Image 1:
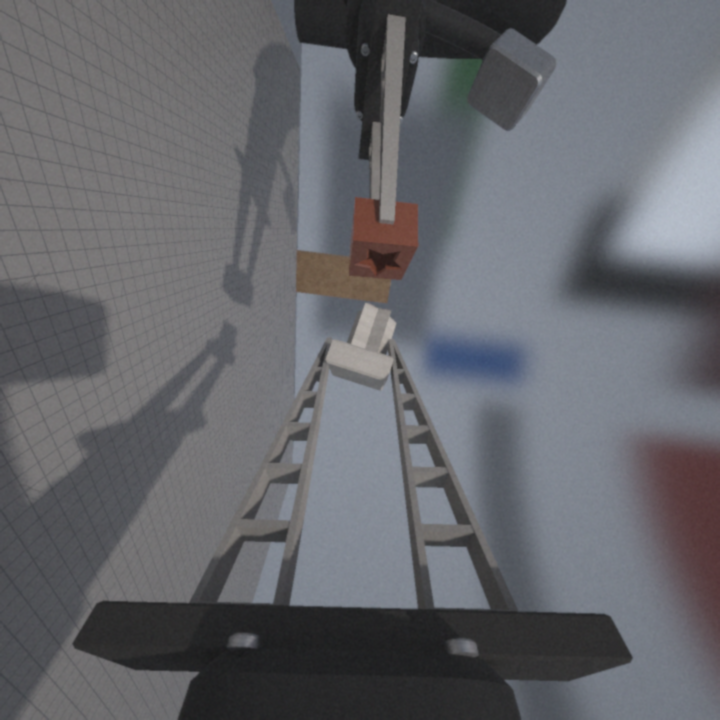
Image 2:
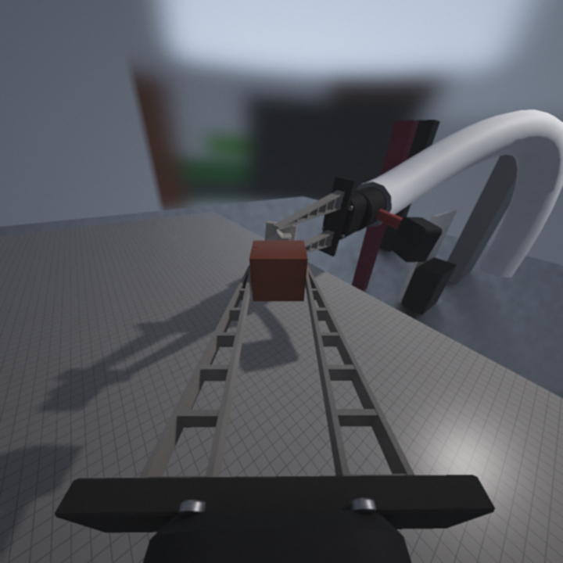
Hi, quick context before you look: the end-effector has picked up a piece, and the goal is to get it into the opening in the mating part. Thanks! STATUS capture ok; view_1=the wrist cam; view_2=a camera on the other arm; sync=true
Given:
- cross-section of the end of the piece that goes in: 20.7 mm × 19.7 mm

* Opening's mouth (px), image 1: (380, 262)
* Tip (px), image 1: (377, 312)
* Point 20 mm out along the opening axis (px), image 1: (379, 297)
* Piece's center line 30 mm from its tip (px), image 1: (359, 367)
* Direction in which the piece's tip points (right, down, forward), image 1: [0.31, -0.92, 0.25]
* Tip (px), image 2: (279, 243)
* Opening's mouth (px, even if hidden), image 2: (278, 261)
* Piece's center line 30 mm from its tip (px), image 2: (280, 238)
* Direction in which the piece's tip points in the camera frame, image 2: [-0.01, 0.33, -0.94]
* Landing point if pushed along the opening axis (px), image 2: (279, 262)
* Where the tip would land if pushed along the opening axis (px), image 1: (379, 261)

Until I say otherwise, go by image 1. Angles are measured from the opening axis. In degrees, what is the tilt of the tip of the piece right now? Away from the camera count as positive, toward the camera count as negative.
+4°

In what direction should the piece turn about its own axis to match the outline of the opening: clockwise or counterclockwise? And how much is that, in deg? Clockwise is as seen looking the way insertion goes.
Clockwise, 6°

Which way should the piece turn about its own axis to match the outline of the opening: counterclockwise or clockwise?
Clockwise

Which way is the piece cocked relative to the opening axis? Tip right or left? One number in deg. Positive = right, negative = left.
16

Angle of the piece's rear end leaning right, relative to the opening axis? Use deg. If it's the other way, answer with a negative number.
-16
